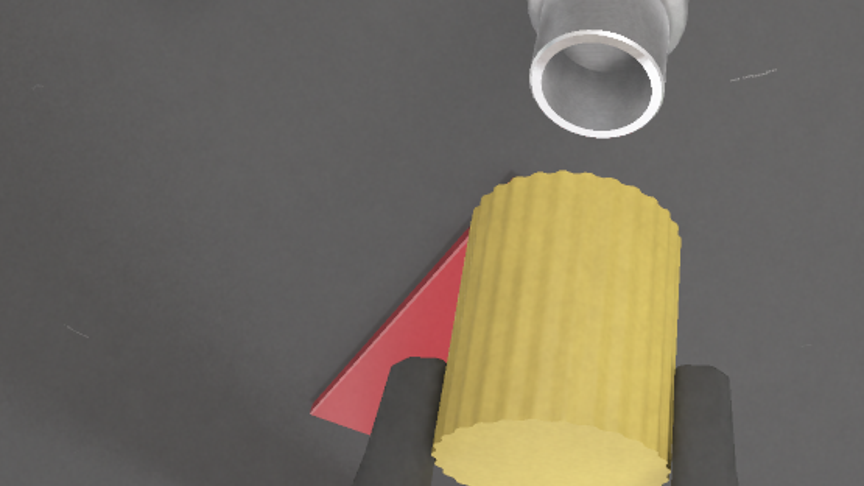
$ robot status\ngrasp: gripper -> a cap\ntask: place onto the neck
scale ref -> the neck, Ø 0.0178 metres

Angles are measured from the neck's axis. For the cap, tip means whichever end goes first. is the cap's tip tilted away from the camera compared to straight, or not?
no
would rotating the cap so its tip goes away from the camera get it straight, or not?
yes
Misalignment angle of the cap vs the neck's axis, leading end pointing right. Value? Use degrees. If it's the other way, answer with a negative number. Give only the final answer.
-1
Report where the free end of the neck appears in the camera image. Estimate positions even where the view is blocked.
(596, 88)
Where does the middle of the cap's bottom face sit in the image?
(576, 237)
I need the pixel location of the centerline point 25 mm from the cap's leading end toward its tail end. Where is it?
(555, 436)
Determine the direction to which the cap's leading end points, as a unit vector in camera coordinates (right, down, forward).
[0.05, -0.88, 0.47]
